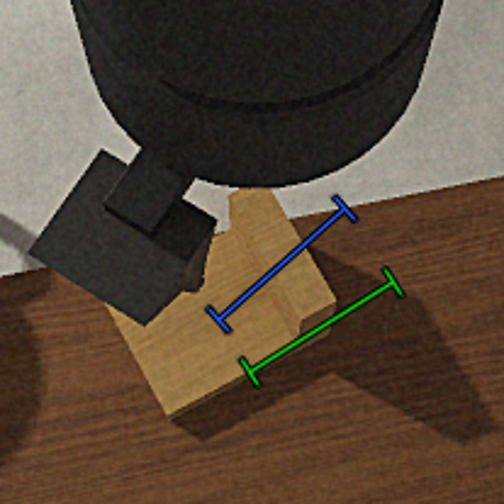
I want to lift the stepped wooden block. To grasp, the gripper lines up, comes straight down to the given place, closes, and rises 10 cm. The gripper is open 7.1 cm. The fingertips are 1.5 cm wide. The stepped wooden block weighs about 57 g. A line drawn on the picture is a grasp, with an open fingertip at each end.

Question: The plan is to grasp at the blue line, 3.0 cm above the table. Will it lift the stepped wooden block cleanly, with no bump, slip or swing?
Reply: Yes.
